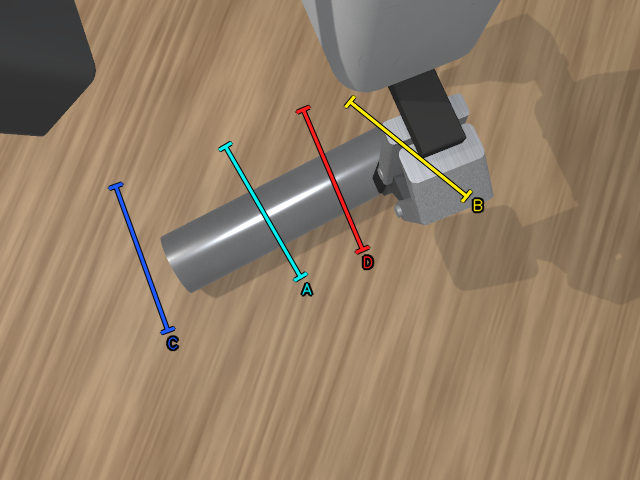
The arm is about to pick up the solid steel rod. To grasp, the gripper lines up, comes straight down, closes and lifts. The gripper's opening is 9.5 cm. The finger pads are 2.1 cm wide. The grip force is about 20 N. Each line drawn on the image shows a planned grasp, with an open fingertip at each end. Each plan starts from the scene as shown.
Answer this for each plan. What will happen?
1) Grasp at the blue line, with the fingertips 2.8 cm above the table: The fingers miss it, and close on air.
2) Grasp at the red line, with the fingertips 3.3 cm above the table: It slips out of the fingers as they lift.
